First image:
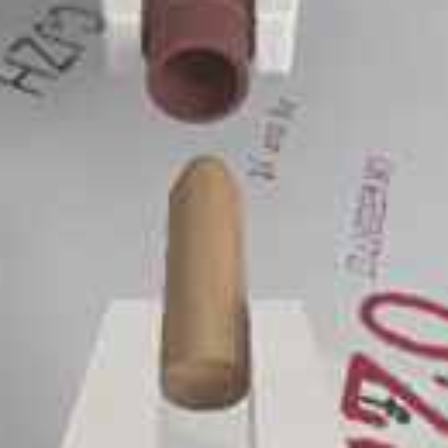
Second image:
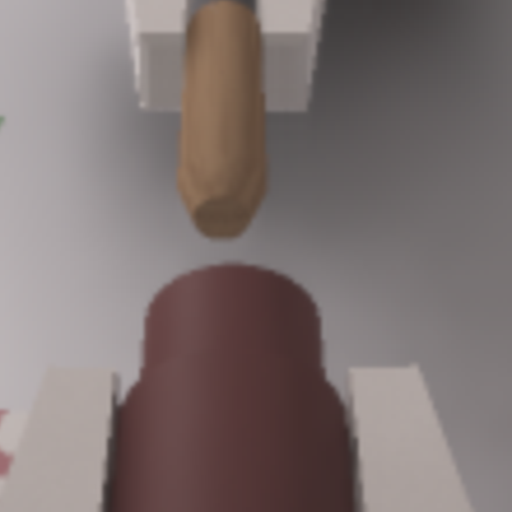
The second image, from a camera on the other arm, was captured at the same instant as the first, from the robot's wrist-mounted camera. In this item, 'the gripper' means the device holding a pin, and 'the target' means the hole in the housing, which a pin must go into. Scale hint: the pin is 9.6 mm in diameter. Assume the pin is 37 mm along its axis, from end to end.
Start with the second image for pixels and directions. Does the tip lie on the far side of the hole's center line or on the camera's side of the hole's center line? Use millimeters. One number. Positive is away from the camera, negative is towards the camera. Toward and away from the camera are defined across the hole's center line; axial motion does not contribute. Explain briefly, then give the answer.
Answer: The second image: tip at [221, 219], hole at [232, 325]
The first image: tip at [205, 171], hole at [198, 83]
Let g be the gap along the axis, d the offset away from the second image's camera, and s the offset to the right in the second image
s ≈ -1.1 mm
In the second image it looks 11.0 mm out along the axis: 0.69 g - 0.72 d = 11.0
In the first image it looks 12.1 mm out along the axis: 0.54 g + 0.84 d + 0.02 s = 12.1
Solving: g = 18.6 mm, d = 2.5 mm
=> 2.5
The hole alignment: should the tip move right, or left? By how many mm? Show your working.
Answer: Tip at [221, 219], hole at [232, 325]
Gap along the axis ≈ 18.5 mm
Pushed straight in, it lands at [220, 345]
Its miss has a component of 12.1 px left
Scale that way ≈ 11.15 px/mm
Offset = 12.1 / 11.15 = 1.1 mm
=> 1.1 mm right
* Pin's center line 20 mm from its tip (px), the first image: [205, 274]
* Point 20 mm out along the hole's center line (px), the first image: [197, 164]
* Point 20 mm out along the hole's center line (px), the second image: [232, 190]
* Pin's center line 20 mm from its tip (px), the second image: [223, 109]
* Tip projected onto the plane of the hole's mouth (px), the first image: [205, 97]
